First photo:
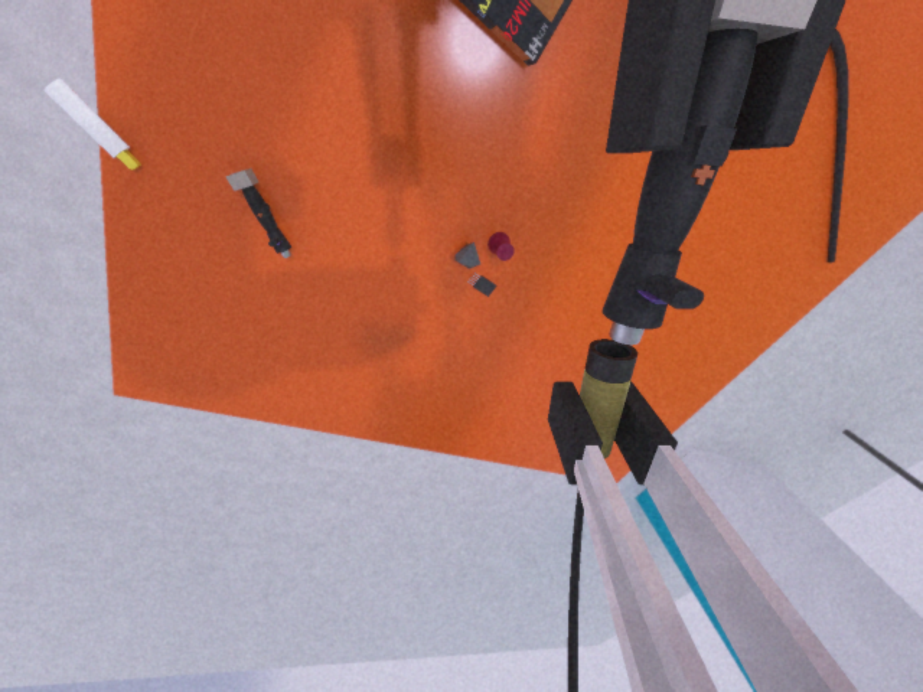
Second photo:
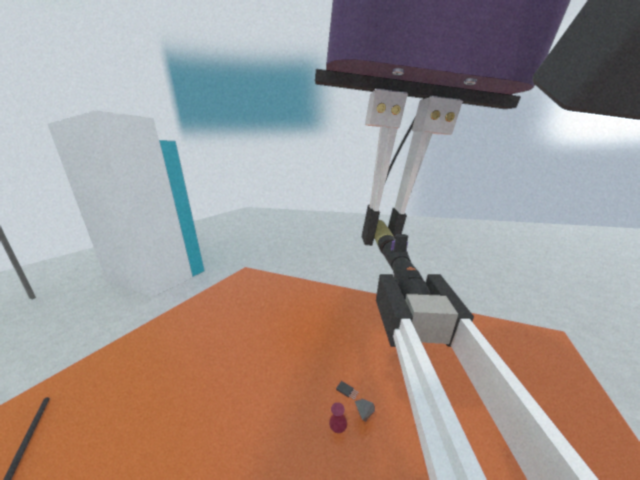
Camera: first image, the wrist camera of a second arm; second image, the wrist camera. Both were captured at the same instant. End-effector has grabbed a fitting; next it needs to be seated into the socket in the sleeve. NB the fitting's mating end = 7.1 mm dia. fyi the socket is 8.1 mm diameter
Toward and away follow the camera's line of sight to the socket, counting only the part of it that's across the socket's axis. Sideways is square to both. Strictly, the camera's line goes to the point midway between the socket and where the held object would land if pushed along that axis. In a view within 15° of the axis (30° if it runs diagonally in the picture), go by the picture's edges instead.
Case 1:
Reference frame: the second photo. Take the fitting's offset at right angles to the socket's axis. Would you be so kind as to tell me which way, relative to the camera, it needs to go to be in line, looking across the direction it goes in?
Away from the camera
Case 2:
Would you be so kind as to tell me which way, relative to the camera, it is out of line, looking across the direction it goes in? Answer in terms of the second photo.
Toward the camera
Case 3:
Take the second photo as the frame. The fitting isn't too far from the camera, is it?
No, it isn't.
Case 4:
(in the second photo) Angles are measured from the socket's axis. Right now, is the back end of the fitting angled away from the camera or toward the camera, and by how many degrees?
Toward the camera, 4 degrees
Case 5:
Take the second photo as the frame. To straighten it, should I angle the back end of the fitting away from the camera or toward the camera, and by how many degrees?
Away from the camera, 4 degrees
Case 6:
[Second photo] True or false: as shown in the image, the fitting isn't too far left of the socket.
True
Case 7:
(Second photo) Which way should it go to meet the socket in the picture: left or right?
Left
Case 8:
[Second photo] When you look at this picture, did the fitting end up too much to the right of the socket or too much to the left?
right
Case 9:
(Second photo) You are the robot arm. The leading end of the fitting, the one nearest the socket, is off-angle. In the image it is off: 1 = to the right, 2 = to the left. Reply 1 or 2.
1
